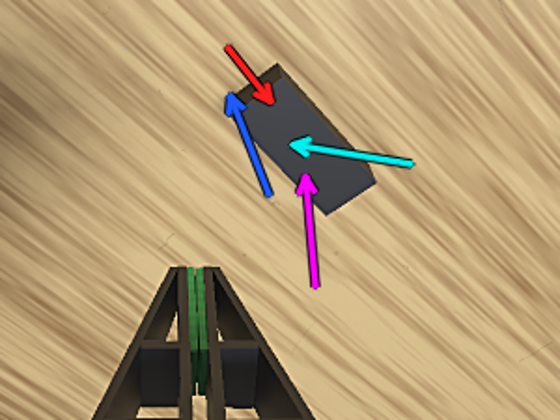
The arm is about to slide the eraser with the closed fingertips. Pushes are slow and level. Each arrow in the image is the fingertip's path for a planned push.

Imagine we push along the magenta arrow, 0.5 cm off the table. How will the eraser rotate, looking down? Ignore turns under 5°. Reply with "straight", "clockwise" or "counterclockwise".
counterclockwise
